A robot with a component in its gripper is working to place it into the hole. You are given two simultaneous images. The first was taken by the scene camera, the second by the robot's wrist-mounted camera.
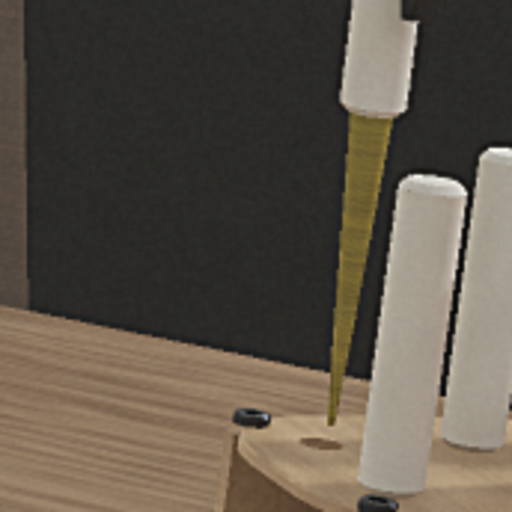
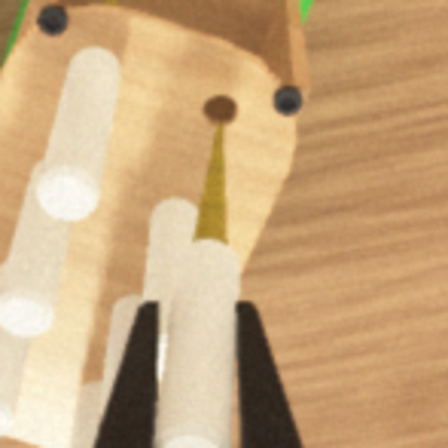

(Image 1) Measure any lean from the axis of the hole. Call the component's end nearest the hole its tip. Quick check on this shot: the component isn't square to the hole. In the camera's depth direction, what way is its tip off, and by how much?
Away from the camera, 3°
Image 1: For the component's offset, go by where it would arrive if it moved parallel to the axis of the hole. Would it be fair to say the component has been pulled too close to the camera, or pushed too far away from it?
pushed
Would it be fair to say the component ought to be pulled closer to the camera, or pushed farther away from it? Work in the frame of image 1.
pulled
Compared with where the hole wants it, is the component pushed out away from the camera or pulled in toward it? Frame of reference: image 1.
Pushed out
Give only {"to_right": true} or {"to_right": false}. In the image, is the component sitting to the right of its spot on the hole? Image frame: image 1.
{"to_right": true}
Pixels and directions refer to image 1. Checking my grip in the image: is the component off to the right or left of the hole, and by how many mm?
Right, 0.9 mm
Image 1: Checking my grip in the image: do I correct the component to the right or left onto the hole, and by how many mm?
Left, 0.9 mm
